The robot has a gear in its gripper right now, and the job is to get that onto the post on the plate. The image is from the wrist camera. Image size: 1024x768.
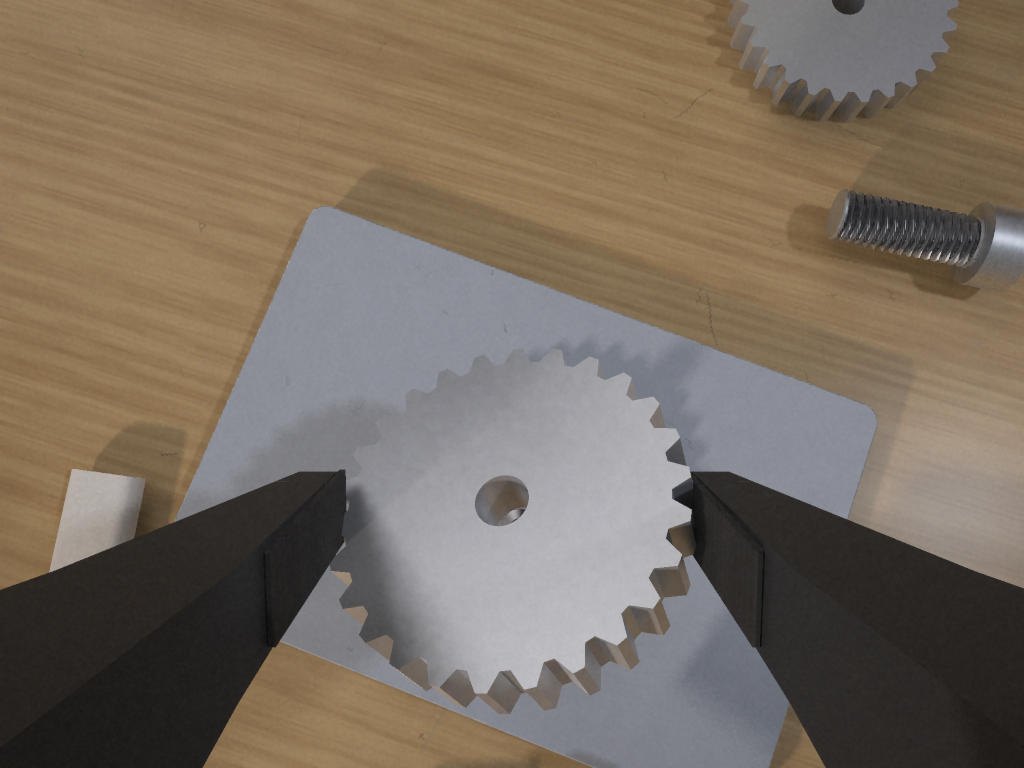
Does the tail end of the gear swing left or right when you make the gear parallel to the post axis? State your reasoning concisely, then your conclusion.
Leading end at [521, 531]
10 mm back along its center line: [502, 501]
If it were straight, that would be at [521, 532]
The difference has a component of 19.4 px left
At about 7.3 px/mm, that's 19.4 / 7.3 = 2.7 mm
Its tail end leans asin(2.7 / 10) = 16° that way, so its leading end points right
So: right
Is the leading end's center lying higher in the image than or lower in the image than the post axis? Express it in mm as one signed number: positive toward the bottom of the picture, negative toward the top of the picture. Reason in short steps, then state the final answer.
Leading end at [521, 531], post at [520, 528]
Gap along the axis ≈ 31.1 mm
Pushed straight on, it lands at [519, 529]
Its miss has a component of 0.6 px toward the bottom of the picture
Scale that way ≈ 5.52 px/mm
Offset = 0.6 / 5.52 = 0.1 mm
So: +0.1
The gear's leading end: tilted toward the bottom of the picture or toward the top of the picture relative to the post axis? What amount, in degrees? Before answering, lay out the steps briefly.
Leading end at [521, 531]
10 mm back along its center line: [502, 501]
If it were straight, that would be at [521, 532]
The difference has a component of 30.6 px toward the top of the picture
At about 7.38 px/mm, that's 30.6 / 7.38 = 4.1 mm
Its tail end leans asin(4.1 / 10) = 24° that way, so its leading end points toward the bottom of the picture
So: 24° down
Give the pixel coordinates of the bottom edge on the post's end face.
[520, 539]
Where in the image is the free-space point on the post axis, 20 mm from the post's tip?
[521, 529]
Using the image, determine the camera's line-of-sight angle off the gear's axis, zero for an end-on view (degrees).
29
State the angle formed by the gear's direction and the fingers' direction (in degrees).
44
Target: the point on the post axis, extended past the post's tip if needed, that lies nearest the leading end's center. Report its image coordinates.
[521, 530]
